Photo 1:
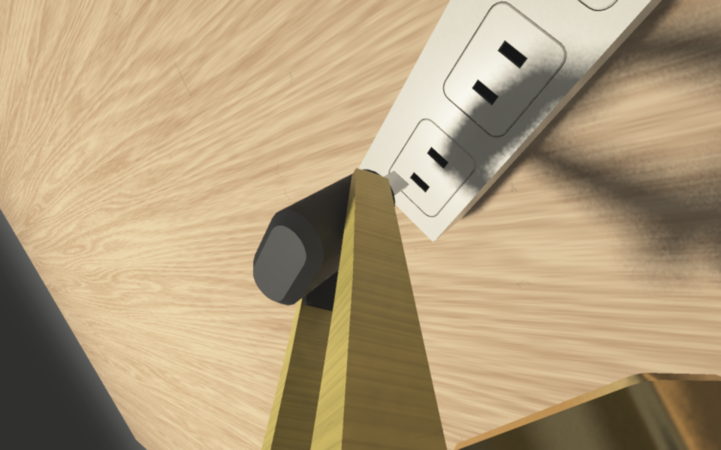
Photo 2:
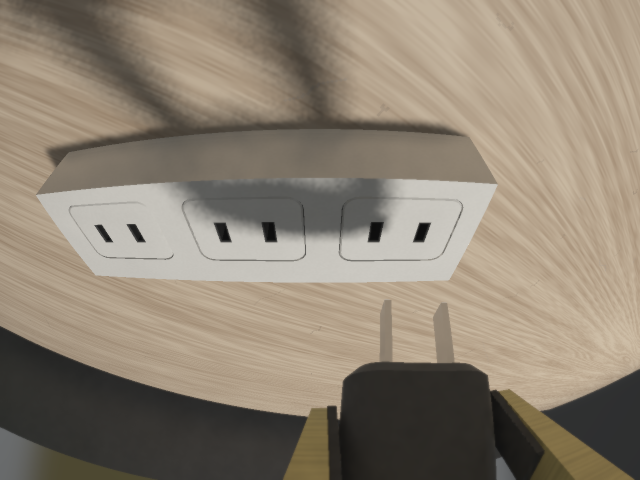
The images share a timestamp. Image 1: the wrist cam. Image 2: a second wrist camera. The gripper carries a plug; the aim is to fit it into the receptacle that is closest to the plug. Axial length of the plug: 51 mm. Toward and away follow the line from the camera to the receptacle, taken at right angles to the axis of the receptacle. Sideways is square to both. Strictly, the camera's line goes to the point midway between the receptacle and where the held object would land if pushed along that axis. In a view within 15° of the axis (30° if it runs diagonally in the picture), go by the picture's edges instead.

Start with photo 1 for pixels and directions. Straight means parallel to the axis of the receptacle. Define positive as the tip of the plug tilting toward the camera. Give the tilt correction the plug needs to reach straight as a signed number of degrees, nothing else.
6
